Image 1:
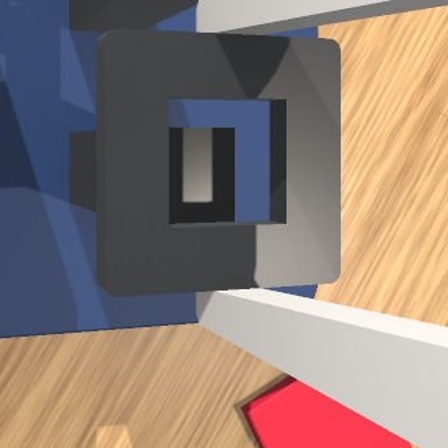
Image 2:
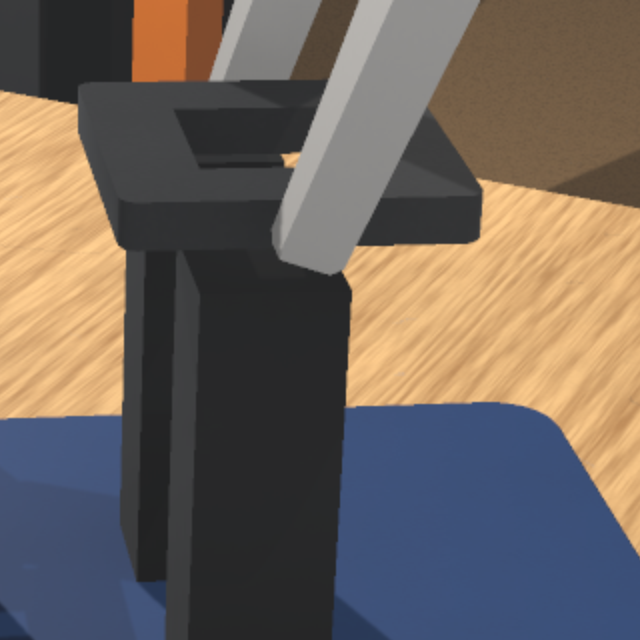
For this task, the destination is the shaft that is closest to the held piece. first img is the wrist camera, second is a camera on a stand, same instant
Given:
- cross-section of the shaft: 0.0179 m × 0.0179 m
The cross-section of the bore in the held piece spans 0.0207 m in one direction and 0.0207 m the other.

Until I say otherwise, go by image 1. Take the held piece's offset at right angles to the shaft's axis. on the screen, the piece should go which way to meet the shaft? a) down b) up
a
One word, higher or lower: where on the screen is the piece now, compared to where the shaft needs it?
higher
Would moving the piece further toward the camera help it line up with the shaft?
Yes
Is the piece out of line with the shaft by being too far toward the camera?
No
